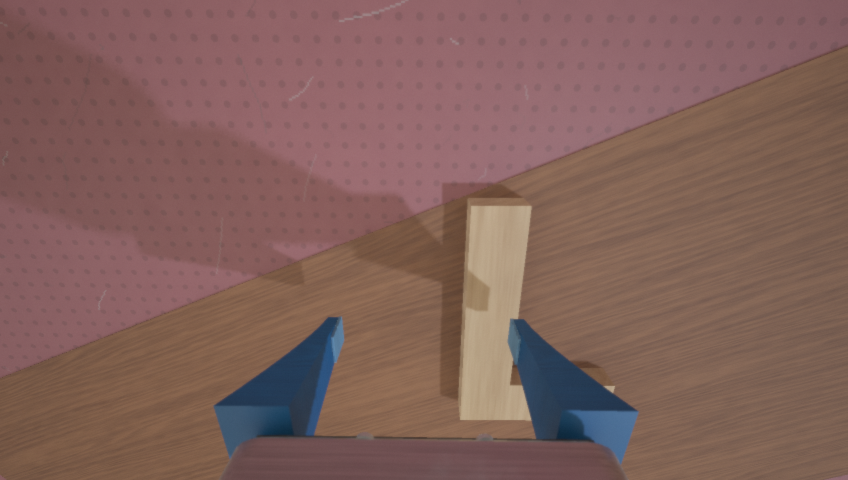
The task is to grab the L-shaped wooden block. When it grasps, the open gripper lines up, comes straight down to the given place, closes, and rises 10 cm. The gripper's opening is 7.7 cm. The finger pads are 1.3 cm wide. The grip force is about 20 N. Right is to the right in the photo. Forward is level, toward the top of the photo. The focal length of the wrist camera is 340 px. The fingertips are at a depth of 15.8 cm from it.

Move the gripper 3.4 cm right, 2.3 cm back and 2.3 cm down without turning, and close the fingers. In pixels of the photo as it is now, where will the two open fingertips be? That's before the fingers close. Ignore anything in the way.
(417, 337) and (556, 339)

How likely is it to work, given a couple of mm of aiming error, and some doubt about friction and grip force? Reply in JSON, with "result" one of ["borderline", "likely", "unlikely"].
{"result": "likely"}
